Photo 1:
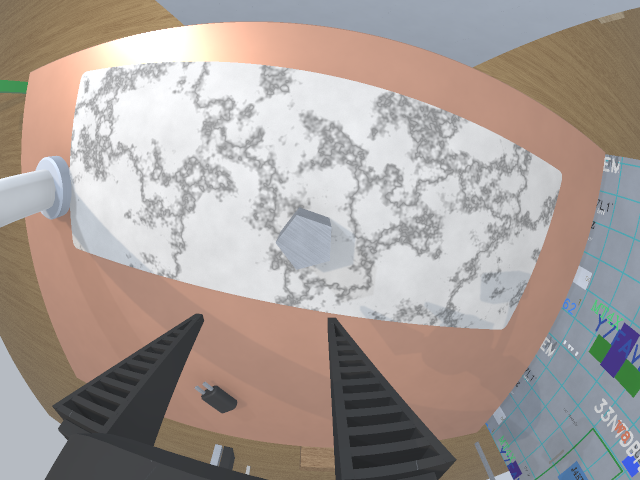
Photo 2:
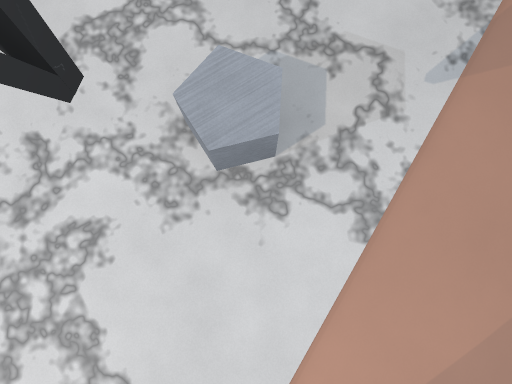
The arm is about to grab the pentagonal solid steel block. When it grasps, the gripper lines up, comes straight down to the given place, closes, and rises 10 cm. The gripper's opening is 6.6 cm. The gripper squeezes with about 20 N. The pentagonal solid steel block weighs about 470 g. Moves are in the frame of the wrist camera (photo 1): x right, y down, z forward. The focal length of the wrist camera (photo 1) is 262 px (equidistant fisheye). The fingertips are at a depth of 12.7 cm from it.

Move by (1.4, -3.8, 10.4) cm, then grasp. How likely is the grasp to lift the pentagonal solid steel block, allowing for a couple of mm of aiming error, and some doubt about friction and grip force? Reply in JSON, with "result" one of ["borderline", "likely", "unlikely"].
{"result": "borderline"}
